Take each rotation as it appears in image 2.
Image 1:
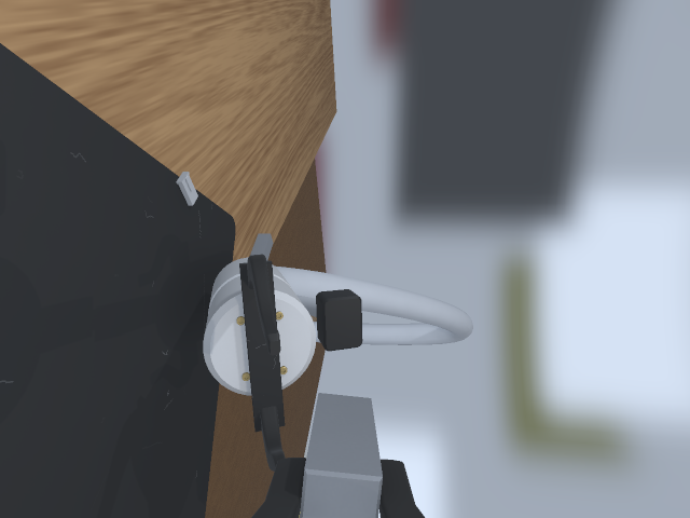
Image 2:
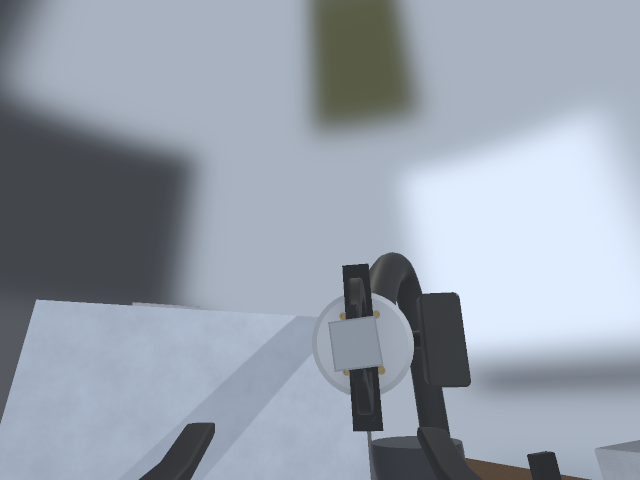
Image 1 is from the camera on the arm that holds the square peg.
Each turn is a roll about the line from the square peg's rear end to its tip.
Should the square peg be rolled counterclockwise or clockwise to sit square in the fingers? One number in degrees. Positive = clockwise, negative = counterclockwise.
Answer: 5
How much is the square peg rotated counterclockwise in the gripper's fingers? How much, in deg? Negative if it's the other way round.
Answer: 5
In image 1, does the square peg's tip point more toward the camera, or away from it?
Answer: Away
